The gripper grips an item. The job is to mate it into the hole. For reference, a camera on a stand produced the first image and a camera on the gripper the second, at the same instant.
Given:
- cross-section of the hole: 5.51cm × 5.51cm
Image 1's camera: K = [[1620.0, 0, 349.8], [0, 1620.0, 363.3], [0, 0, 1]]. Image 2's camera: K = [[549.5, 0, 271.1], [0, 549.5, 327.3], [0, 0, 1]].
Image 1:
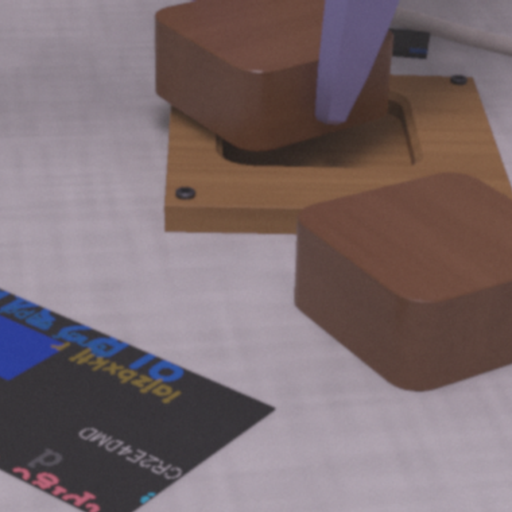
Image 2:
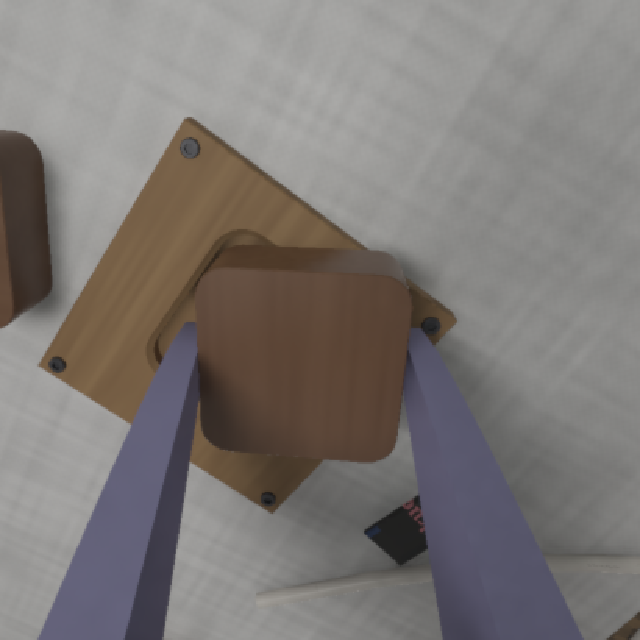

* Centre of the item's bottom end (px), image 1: (270, 101)
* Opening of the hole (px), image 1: (316, 124)
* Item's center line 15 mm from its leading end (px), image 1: (272, 53)
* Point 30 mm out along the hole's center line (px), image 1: (321, 27)
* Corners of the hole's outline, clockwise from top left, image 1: (222, 86), (400, 91), (419, 166), (222, 162)
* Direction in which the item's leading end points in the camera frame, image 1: [-0.06, 0.83, 0.55]
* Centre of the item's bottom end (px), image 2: (305, 335)
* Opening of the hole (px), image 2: (259, 346)
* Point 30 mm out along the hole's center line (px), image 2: (245, 394)
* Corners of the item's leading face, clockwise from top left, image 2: (214, 243), (406, 251), (388, 419), (219, 406)
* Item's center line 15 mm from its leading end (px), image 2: (301, 356)
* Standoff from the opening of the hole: 4 mm
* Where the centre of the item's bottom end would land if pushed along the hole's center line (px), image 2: (305, 330)
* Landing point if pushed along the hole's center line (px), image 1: (270, 112)
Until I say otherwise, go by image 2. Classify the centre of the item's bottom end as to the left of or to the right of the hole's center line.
Right
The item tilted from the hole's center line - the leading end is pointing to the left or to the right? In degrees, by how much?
1.5° right
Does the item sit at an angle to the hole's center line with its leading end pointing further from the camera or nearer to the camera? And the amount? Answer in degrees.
0.7° further
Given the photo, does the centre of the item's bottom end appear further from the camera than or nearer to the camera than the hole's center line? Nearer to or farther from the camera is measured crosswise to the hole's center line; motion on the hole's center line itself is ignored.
Nearer
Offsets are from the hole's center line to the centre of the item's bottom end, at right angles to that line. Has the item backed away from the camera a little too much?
No
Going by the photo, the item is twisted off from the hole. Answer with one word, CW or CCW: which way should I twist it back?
CW
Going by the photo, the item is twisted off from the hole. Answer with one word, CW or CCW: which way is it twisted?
CCW
